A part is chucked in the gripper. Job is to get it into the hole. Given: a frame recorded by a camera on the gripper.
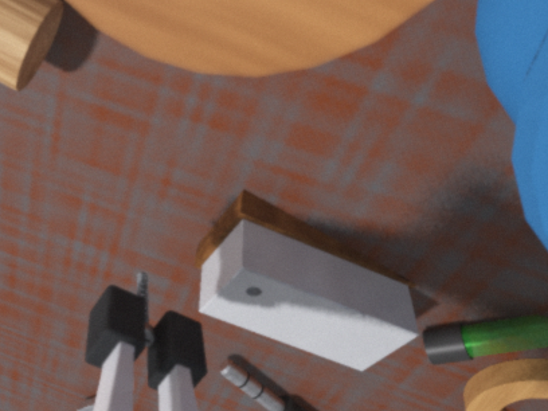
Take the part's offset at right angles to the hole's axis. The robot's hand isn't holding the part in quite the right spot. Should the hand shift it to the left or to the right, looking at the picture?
It should shift it to the right.
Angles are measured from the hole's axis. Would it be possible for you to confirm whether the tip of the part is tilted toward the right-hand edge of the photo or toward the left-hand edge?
It is tilted toward the left-hand edge.
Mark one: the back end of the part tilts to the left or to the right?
right
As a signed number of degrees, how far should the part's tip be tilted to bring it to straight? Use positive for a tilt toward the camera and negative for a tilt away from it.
+14°
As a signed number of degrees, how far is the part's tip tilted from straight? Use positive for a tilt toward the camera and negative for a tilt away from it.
-14°
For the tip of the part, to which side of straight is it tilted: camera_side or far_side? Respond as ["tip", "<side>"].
["tip", "far_side"]
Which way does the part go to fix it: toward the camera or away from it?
Away from the camera, 5.5 mm.
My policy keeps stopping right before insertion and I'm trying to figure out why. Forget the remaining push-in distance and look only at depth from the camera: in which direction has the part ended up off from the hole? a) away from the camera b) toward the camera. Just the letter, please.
b
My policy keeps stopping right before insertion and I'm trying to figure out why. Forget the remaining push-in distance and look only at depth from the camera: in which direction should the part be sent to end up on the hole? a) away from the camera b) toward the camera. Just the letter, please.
a
